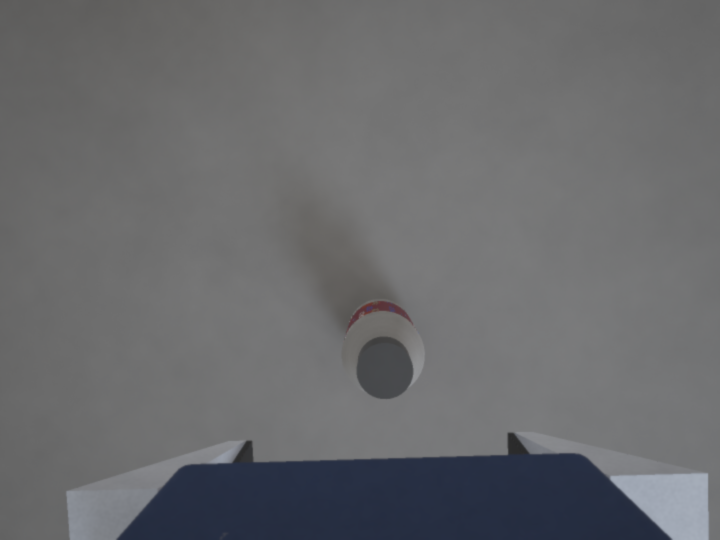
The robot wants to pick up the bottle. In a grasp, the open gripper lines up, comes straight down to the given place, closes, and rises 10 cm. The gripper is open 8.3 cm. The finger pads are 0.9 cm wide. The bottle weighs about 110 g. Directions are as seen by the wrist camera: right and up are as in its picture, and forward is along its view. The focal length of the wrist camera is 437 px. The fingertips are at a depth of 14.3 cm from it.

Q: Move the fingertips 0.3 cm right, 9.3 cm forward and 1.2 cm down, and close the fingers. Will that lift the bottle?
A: No.

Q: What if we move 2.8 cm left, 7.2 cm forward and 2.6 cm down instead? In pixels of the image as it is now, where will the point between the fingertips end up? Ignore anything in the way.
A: (316, 442)

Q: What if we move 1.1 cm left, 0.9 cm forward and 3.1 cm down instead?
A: (346, 527)
